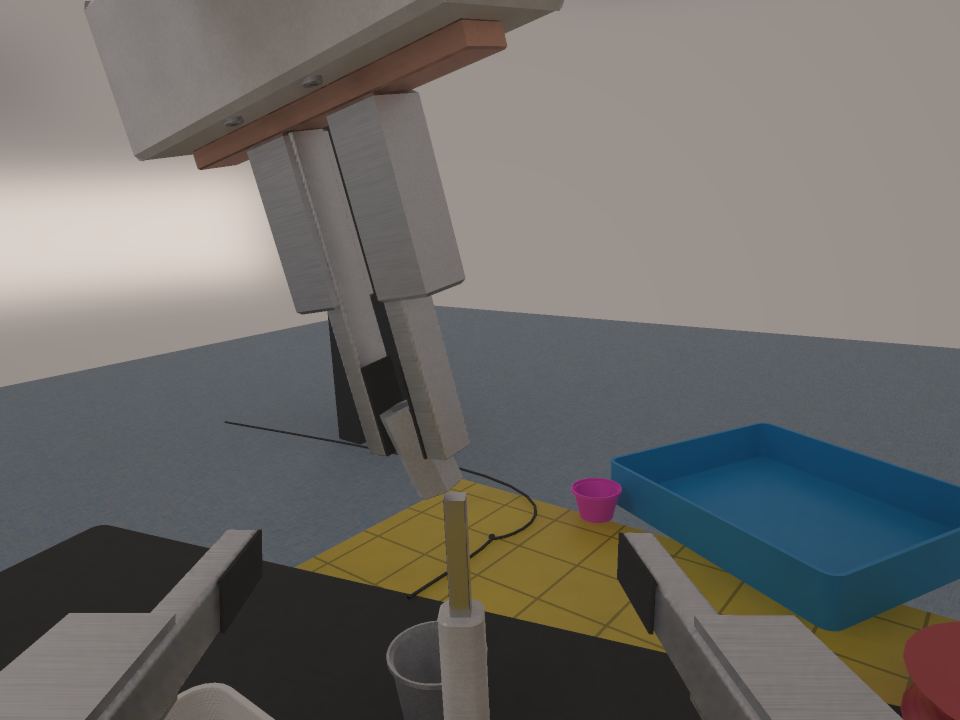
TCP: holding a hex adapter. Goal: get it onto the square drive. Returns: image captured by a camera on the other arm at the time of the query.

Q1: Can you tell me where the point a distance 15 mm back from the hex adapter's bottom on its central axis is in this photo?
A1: (419, 441)

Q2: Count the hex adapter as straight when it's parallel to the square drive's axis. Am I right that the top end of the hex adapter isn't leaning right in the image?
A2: Yes

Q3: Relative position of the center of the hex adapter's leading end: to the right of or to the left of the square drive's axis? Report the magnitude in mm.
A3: 4.0 mm left

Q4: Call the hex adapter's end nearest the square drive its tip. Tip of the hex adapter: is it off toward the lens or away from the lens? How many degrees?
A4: Toward the lens, 3.6°

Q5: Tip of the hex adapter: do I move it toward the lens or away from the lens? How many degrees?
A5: Away from the lens, 3.6°

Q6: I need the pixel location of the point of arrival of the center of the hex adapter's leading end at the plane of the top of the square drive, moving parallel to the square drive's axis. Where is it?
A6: (441, 495)

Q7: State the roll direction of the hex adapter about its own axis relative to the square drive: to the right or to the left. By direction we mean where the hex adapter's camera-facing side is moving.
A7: Right

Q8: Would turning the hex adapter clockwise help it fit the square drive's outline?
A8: Yes.

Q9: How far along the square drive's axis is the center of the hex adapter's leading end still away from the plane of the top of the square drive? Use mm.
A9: 2.8 mm

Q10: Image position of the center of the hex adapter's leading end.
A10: (440, 486)

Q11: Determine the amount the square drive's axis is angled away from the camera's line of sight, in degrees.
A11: 65.6

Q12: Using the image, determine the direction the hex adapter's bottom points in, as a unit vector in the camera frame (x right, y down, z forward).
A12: [0.41, 0.90, 0.17]

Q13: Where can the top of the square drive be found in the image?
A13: (454, 496)
